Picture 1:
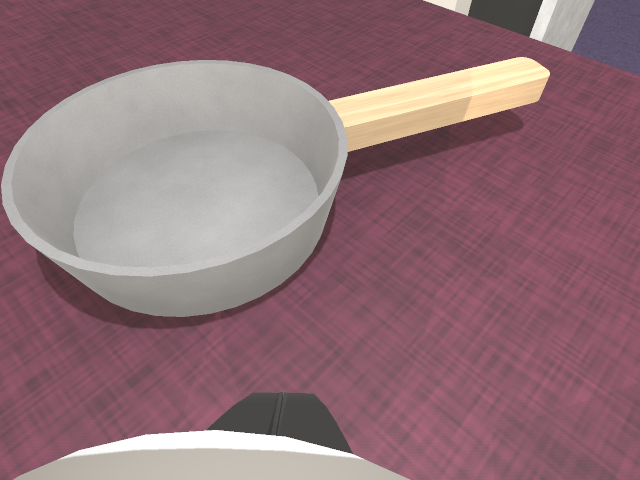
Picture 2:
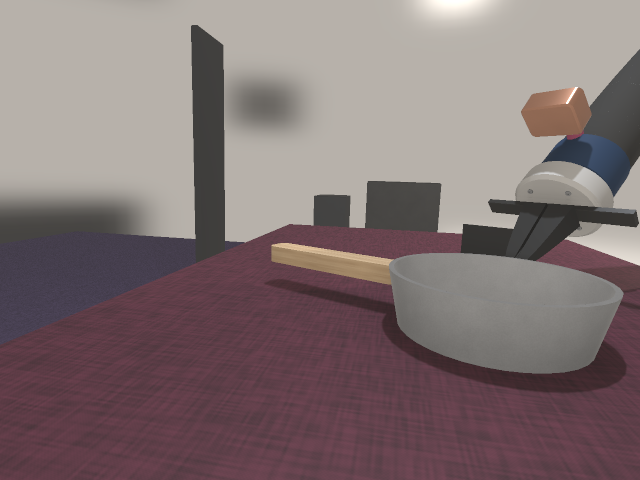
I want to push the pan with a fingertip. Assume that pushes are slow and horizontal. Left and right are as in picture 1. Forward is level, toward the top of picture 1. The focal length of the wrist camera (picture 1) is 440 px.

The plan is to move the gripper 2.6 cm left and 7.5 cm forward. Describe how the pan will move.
It slides along with almost no turn.

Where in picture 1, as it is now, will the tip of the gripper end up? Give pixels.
(227, 209)

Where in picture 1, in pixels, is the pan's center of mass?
(217, 181)

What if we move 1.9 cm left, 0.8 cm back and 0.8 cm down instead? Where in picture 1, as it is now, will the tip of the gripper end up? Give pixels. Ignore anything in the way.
(218, 438)

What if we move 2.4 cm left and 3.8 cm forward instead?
(218, 287)
